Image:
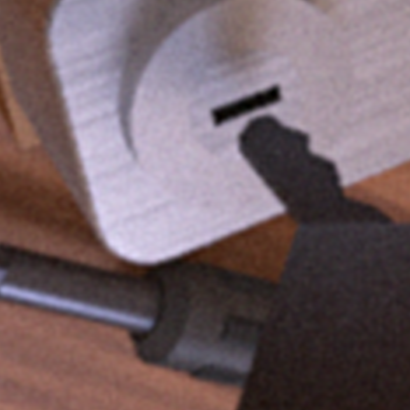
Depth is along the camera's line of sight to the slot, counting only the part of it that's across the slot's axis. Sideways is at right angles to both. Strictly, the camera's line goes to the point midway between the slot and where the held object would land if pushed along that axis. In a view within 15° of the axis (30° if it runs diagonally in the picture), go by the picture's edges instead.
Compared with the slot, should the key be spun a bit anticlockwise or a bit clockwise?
anticlockwise
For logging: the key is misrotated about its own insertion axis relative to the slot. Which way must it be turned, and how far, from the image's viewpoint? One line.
counterclockwise 8 degrees
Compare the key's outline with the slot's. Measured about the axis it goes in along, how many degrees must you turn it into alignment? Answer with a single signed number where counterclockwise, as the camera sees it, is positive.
+8 degrees
